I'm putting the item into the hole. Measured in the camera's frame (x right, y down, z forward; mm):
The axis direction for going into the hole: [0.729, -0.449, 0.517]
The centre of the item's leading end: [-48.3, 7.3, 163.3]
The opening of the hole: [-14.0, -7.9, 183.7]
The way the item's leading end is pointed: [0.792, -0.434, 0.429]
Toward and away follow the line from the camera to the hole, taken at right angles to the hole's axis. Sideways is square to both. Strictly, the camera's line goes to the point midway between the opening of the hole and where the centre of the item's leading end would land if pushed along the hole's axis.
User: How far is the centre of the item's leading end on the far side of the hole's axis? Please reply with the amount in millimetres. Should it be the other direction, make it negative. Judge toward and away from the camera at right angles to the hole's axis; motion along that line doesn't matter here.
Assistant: 2
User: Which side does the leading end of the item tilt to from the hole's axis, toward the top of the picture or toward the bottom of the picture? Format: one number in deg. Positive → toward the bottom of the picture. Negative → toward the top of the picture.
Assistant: 2
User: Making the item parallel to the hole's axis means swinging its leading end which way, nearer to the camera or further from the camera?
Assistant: Further
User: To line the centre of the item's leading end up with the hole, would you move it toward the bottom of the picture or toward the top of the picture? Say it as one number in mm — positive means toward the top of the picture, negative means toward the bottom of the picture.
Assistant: -5
